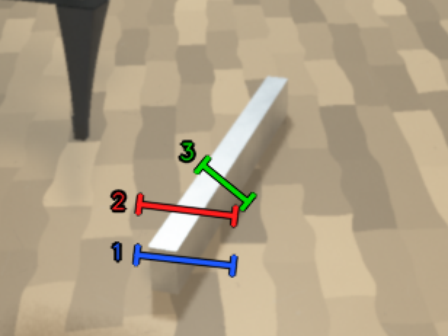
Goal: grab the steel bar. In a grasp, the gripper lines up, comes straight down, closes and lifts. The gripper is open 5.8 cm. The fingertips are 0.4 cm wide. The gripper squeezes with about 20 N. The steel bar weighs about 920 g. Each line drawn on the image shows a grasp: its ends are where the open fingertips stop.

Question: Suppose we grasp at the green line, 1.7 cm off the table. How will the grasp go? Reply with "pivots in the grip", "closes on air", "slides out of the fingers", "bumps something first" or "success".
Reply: pivots in the grip
